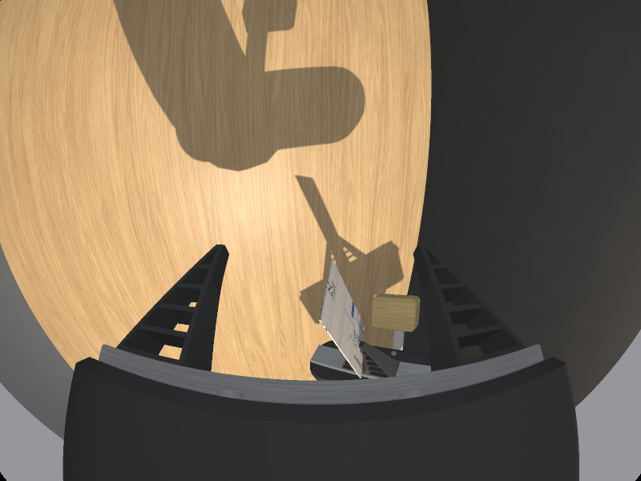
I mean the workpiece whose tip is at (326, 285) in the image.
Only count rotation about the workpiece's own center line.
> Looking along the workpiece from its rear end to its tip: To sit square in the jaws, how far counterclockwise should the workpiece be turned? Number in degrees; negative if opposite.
18

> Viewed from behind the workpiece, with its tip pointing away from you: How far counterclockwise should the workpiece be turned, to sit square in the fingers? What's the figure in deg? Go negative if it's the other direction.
18
